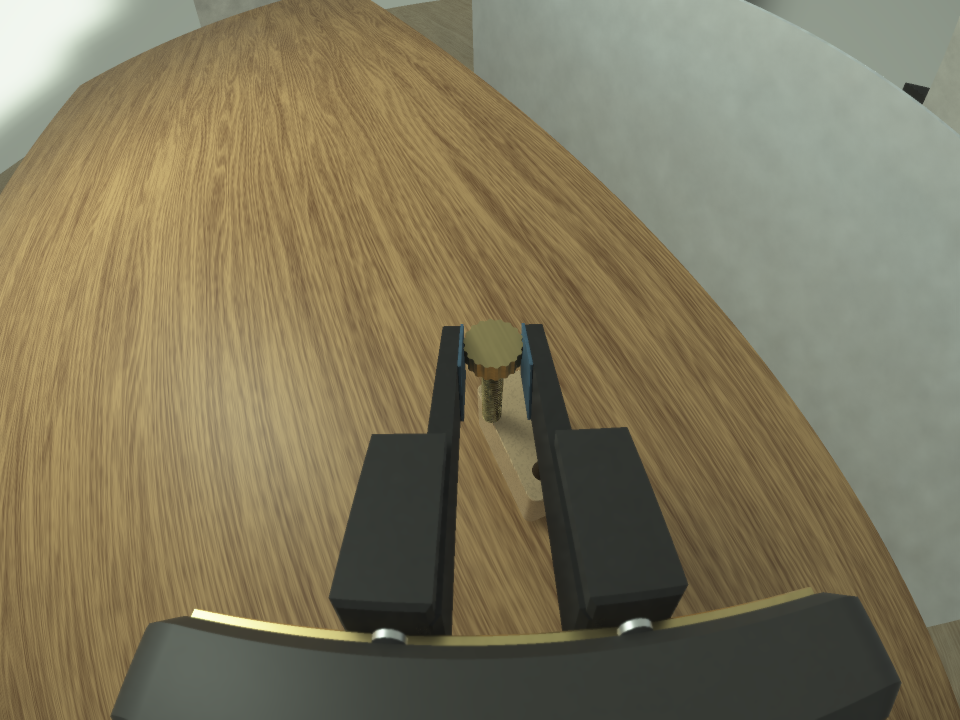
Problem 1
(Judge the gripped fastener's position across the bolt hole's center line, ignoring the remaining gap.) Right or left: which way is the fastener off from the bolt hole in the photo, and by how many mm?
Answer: Left, 23 mm
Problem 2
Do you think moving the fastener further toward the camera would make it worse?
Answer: No
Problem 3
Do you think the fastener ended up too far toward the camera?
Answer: No
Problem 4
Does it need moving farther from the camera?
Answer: No.
